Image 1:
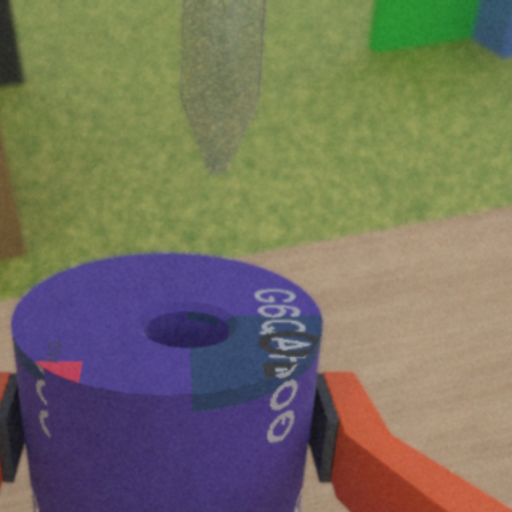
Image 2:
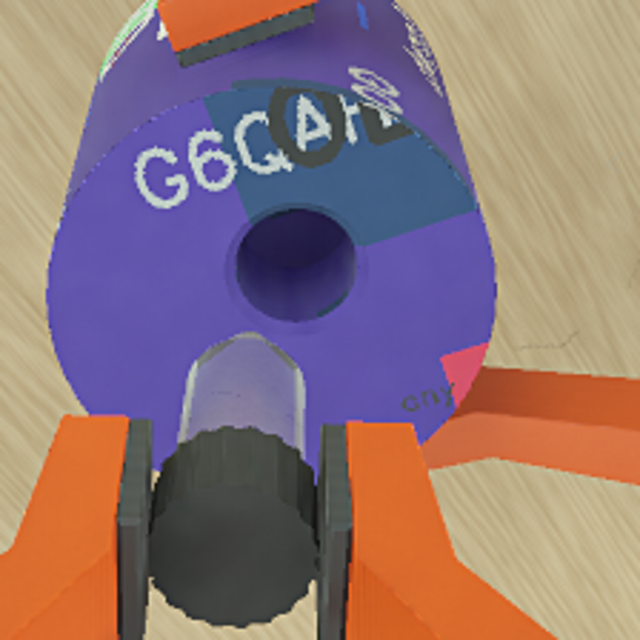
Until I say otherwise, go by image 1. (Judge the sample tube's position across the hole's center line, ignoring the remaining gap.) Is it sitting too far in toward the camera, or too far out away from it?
Too far out away from it
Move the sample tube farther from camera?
No
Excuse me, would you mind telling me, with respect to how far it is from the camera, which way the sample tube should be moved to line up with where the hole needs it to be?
Nearer the camera
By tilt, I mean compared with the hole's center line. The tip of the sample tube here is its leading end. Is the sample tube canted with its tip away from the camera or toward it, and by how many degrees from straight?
Tip toward the camera, 2°
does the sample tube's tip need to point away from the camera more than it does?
yes
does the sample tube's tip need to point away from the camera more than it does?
yes
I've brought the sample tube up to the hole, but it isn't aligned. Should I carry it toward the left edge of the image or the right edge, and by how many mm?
The left edge, 5 mm
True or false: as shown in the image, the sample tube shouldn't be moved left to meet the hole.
False
